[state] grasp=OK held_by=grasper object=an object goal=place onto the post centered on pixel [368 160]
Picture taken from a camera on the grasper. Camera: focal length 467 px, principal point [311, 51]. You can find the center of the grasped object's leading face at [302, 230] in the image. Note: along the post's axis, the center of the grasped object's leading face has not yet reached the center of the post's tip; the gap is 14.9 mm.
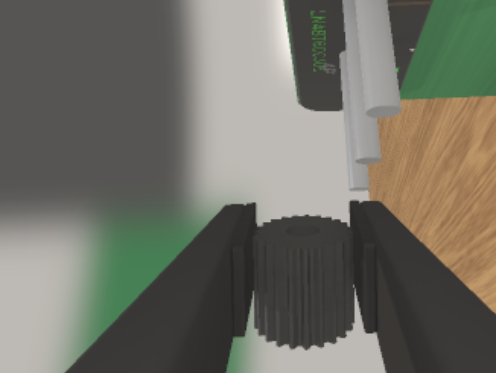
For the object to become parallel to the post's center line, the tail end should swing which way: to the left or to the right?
right
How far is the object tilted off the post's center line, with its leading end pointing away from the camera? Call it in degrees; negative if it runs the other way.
-26
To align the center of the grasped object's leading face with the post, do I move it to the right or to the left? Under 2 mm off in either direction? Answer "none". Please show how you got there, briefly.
Leading end at [302, 230], post at [368, 160]
Gap along the axis ≈ 14.9 mm
Pushed straight on, it lands at [301, 163]
Its miss has a component of 67.1 px to the left
Scale that way ≈ 4.23 px/mm
Offset = 67.1 / 4.23 = 15.9 mm
=> right
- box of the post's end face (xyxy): [355, 157, 381, 164]
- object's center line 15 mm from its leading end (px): [304, 299]
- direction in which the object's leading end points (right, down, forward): [-0.02, -1.00, 0.03]
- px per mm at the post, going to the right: 4.2
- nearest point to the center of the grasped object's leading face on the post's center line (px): [374, 227]
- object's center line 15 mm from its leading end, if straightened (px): [304, 307]
